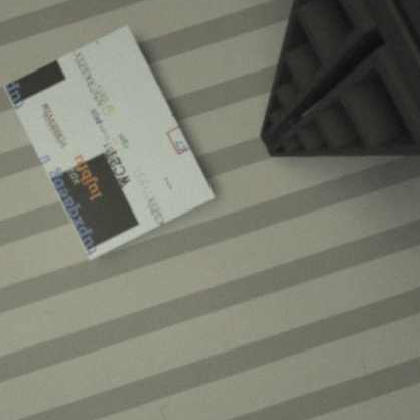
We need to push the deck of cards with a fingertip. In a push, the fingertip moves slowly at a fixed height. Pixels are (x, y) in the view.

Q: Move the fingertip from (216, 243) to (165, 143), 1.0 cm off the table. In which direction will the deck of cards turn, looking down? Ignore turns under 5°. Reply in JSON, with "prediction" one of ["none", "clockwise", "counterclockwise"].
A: {"prediction": "counterclockwise"}

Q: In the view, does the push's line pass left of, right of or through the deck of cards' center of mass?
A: Right of it

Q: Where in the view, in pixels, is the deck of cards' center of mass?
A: (110, 146)

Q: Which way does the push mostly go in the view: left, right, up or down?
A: up
